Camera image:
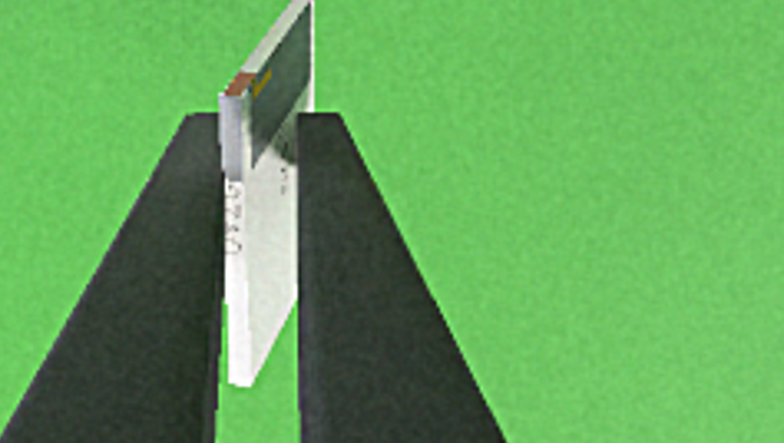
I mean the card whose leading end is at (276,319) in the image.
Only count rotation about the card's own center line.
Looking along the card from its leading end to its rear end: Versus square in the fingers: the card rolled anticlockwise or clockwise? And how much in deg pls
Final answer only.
Anticlockwise, 17°
